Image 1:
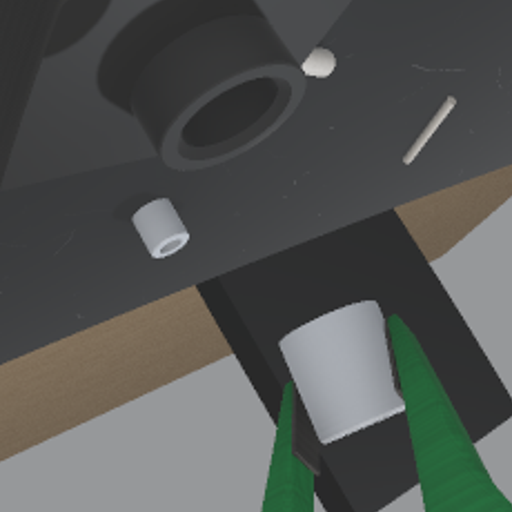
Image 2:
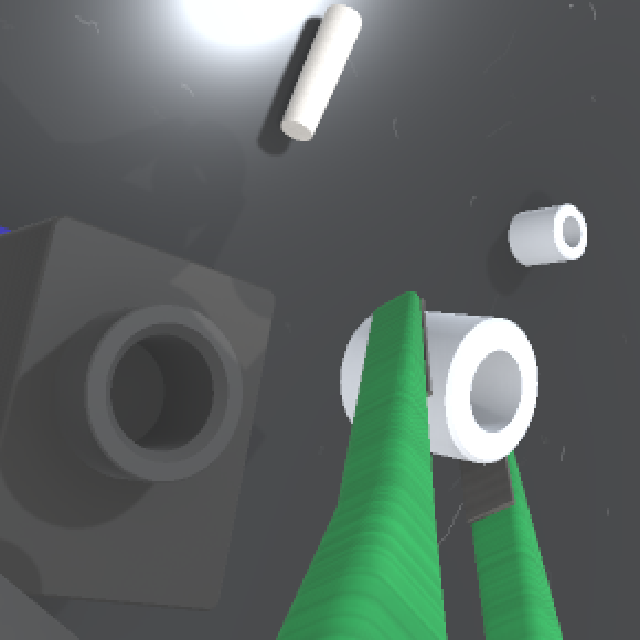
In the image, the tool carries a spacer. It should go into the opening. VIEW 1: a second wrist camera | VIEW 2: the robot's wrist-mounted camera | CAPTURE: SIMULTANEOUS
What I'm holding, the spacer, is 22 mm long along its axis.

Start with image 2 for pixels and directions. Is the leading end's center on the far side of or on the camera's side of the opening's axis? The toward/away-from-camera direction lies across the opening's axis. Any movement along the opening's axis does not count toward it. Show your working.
Image 2: leading end at (388, 374), opening at (169, 392)
Image 1: leading end at (327, 323), opening at (235, 120)
Let g be the gap along the axis, d the offset away from image 2's camera, and s the offset downward in image 2
s ≈ -2.7 mm
In image 2 it looks 34.6 mm out along the axis: 0.51 g + 0.86 d + 0.01 s = 34.6
In image 1 it looks 43.8 mm out along the axis: 0.9 g + 0.37 d - 0.23 s = 43.8
Solving: g = 41.6 mm, d = 15.6 mm
So: Far side
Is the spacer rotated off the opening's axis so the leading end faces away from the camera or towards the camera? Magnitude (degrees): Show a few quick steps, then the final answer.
If it were straight, the spacer would be seen about 44° from end-on
It's seen about 46° from end-on
Its back end leans 46 - 44 = 2° away from the camera, so its leading end points towards the camera
So: Towards, 2°
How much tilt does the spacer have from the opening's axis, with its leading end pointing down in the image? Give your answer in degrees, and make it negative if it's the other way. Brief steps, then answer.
Leading end at (388, 374)
20 mm back along its center line: (487, 389)
If it were straight, that would be at (484, 373)
The difference has a component of 17.0 px down in the image
At about 6.88 px/mm, that's 17.0 / 6.88 = 2.5 mm
Its back end leans asin(2.5 / 20) = 7° that way, so its leading end points up in the image
So: -7
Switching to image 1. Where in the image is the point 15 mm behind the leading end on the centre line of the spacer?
(357, 392)
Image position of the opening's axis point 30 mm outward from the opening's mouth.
(314, 245)
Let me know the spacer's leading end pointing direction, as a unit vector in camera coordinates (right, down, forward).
[-0.39, -0.91, 0.18]
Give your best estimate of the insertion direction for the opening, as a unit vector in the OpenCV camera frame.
[-0.50, -0.85, 0.16]
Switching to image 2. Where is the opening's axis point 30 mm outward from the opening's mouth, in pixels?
(267, 392)
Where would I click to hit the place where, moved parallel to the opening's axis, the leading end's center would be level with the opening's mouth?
(241, 377)
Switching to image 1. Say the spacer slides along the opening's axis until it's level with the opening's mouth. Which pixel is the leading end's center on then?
(227, 159)
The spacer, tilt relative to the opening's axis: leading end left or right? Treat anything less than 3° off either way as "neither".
Right
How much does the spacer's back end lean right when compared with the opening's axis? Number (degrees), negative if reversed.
-7
